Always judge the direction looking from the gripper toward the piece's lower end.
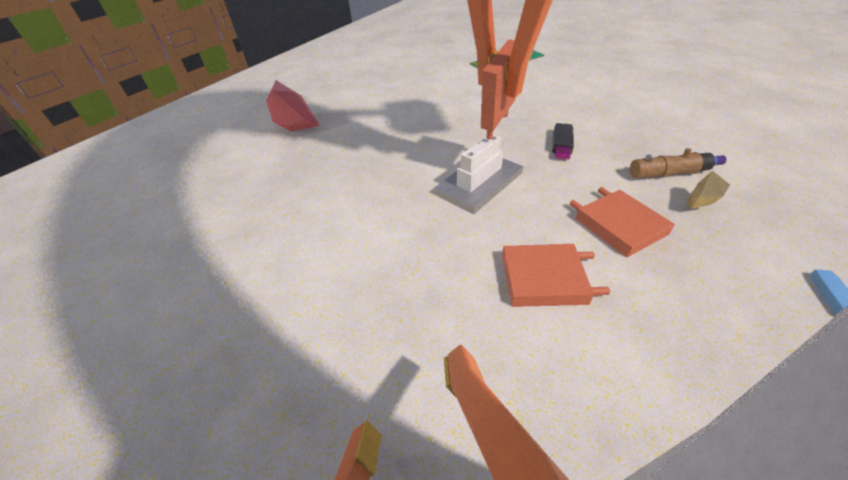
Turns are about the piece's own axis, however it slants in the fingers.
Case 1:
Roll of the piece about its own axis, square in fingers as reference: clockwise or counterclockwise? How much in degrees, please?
counterclockwise, 11°
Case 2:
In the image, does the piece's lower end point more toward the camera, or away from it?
away
